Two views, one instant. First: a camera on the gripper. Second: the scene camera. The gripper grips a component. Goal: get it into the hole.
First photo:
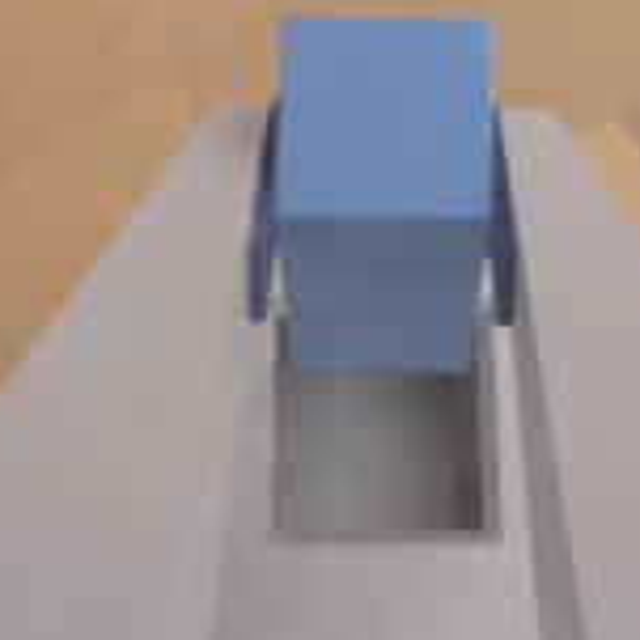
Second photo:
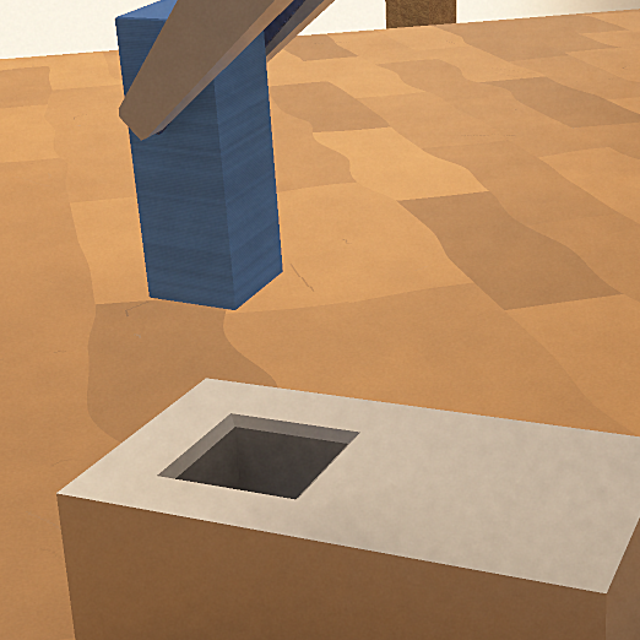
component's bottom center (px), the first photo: (381, 286)
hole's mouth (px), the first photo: (378, 416)
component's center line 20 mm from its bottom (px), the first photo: (382, 223)
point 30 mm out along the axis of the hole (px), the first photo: (402, 342)
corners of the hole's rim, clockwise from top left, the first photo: (275, 311), (477, 314), (486, 527), (271, 526)
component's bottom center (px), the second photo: (217, 285)
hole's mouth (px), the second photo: (261, 453)
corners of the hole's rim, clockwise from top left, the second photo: (170, 472), (234, 418), (348, 434), (292, 493)
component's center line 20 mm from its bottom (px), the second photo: (206, 174)
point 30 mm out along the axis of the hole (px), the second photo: (250, 294)
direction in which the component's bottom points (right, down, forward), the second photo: [0.05, 0.92, 0.40]
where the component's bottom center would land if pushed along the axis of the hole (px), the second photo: (231, 454)
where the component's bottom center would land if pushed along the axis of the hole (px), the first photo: (358, 371)
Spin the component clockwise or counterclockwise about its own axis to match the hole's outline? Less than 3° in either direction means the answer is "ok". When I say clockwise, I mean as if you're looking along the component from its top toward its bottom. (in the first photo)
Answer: ok
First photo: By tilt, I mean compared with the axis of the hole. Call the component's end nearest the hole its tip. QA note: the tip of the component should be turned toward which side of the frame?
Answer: Left
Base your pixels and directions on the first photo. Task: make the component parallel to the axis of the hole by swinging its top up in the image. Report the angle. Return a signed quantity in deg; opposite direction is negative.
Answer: +1
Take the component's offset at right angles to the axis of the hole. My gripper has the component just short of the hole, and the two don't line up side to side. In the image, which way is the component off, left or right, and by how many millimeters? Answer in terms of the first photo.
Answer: Left, 2.2 mm
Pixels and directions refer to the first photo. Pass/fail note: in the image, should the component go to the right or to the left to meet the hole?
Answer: To the right
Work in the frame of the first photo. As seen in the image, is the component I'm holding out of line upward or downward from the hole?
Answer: upward
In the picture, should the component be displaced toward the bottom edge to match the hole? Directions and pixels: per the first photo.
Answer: Yes
